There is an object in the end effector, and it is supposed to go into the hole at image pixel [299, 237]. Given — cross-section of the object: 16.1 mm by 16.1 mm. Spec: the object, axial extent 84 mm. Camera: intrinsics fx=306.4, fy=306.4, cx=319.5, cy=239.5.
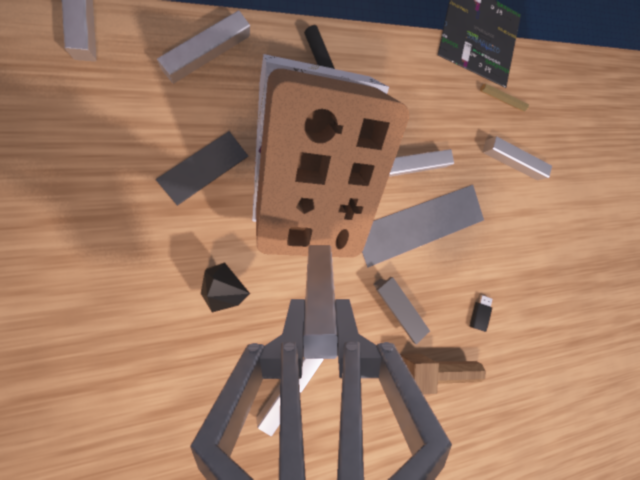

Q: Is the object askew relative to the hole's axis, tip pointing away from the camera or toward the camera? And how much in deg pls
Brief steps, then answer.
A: Tip at (319, 254)
50 mm back along its center line: (320, 300)
If it were straight, that would be at (335, 309)
The difference has a component of 10.3 px toward the camera
At about 1.15 px/mm, that's 10.3 / 1.15 = 9.0 mm
Its rear end leans asin(9.0 / 50) = 10° that way, so its tip points away from the camera
So: Away, 10 deg

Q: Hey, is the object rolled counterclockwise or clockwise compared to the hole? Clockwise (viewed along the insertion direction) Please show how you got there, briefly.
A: Across its tip, its midline runs from (308, 254) to (331, 254)
Matched to the hole, that would run from (308, 252) to (331, 256)
So it's rolled about 11° counterclockwise
So: Counterclockwise

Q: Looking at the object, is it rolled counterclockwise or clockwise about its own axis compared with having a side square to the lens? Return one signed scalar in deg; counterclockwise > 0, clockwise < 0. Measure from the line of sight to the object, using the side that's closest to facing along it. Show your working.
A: Across its tip, its midline runs from (308, 254) to (331, 254)
Square to the camera, that would run from (308, 254) to (331, 254)
So it's rolled about 0°
So: 0

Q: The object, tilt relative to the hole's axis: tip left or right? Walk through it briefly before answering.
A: Tip at (319, 254)
50 mm back along its center line: (320, 300)
If it were straight, that would be at (335, 309)
The difference has a component of 12.9 px left
At about 1.75 px/mm, that's 12.9 / 1.75 = 7.4 mm
Its rear end leans asin(7.4 / 50) = 9° that way, so its tip points right
So: Right

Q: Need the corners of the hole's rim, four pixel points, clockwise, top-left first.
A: (289, 226), (313, 228), (309, 247), (286, 245)

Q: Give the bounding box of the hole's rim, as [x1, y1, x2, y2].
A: [286, 226, 313, 247]

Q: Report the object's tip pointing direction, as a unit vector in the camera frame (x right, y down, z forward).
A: [0.00, -0.47, 0.88]

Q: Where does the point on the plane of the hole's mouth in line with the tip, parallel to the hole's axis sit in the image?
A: (313, 232)
